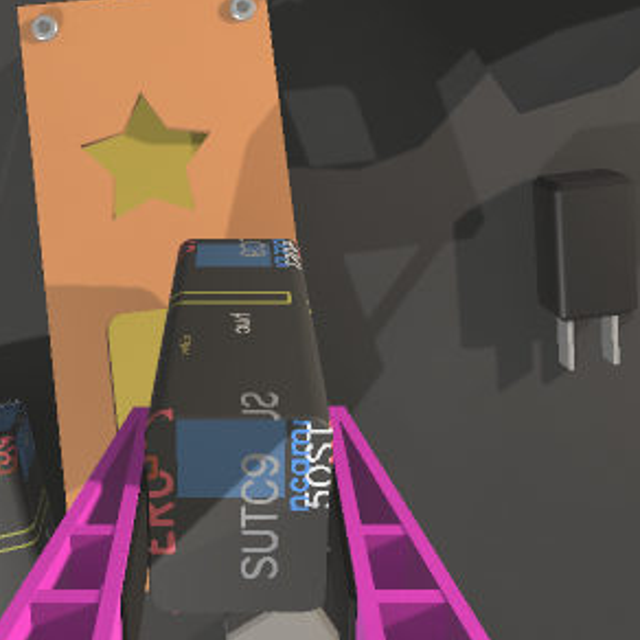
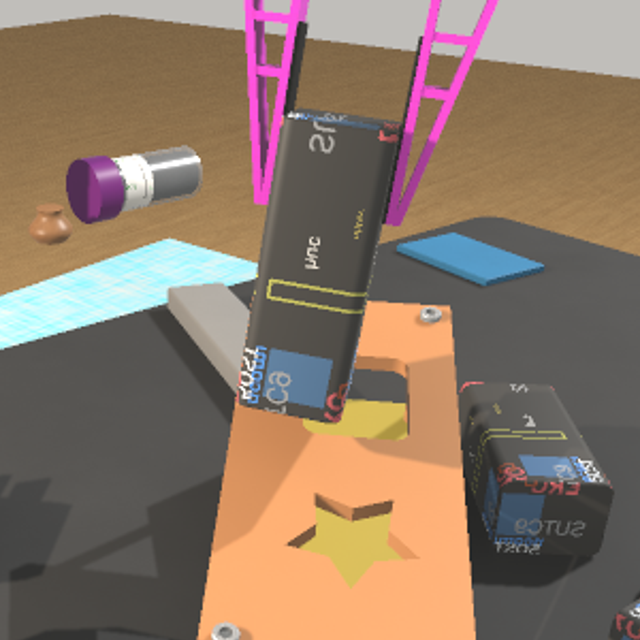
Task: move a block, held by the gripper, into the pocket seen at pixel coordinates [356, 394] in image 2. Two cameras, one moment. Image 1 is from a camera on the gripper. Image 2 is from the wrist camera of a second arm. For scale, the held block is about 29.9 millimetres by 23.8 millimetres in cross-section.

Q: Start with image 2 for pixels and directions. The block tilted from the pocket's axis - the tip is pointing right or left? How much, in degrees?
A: 5° left
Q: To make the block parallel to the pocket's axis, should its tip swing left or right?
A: Right
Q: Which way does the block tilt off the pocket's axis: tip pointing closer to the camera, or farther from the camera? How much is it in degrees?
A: 21° closer
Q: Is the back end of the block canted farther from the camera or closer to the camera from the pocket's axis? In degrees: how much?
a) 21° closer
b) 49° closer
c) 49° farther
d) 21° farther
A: d
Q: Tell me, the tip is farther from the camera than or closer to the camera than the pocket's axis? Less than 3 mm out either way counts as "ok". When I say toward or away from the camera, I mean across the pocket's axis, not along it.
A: Closer
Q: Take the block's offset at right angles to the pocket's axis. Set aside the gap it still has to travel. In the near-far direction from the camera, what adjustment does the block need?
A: Move it farther from the camera.
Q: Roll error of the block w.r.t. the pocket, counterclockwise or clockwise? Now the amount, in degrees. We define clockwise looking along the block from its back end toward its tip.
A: 6° clockwise
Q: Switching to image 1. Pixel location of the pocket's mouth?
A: [173, 384]
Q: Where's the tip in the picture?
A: [238, 307]
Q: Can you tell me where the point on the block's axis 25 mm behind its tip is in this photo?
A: [238, 370]
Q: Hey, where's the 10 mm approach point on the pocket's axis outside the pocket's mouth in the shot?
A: [171, 391]
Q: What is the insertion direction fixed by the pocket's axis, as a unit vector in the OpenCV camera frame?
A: [-0.05, 0.10, 0.99]
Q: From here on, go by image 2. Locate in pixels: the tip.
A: [294, 394]
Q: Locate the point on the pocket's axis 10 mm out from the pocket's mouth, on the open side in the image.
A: [360, 363]
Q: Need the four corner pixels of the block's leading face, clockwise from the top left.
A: [255, 367], [350, 385], [339, 426], [233, 404]
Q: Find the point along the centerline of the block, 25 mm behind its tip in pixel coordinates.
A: [313, 292]
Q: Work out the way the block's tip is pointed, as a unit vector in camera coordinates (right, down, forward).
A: [-0.11, 0.92, 0.36]
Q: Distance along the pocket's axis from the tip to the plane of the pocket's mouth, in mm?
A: 11 mm
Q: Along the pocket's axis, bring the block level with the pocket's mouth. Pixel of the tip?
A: [291, 428]
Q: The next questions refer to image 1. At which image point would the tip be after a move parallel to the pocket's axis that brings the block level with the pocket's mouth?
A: [236, 304]
